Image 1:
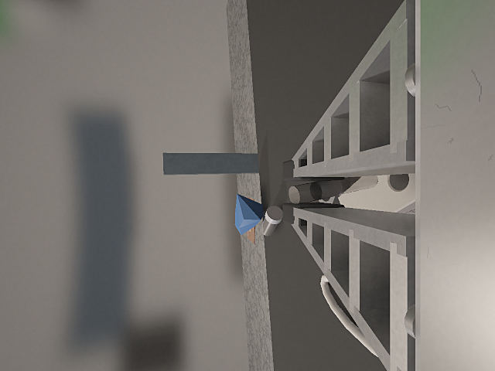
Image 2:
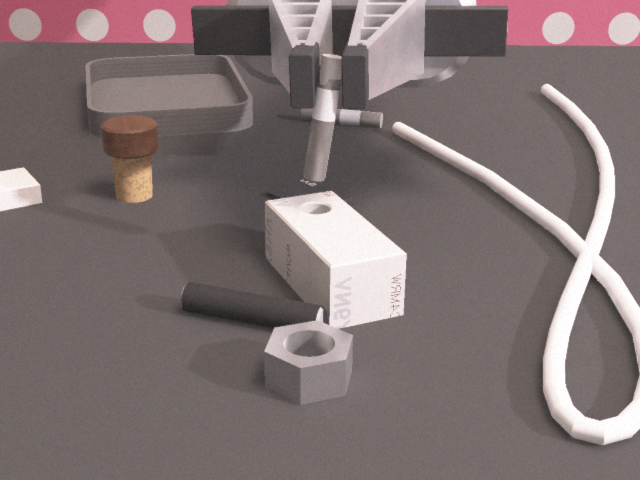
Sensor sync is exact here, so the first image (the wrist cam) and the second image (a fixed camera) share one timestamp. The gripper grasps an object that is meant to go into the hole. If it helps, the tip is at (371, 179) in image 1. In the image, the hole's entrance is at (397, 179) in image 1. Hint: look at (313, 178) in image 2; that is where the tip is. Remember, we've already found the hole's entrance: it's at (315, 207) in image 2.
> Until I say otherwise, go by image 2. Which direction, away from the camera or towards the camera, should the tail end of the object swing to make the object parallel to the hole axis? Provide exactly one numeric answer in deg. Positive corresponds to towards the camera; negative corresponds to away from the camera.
+5
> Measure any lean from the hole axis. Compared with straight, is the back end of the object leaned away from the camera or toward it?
Away from the camera
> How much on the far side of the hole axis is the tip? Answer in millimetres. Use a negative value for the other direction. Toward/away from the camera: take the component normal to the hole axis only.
-3.0
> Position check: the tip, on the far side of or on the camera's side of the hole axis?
camera's side
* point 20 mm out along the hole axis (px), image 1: (364, 180)
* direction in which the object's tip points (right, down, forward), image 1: [0.91, -0.17, 0.37]
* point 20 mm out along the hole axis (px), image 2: (316, 159)
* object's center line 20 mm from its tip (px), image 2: (322, 127)
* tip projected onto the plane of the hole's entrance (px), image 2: (313, 210)
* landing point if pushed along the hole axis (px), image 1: (392, 178)
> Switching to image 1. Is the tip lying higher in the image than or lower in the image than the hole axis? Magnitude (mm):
0.4 mm higher
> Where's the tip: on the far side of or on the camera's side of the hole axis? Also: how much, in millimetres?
3.1 mm to the far side
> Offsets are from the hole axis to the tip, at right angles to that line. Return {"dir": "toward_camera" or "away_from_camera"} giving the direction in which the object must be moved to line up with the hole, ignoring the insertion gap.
{"dir": "toward_camera"}
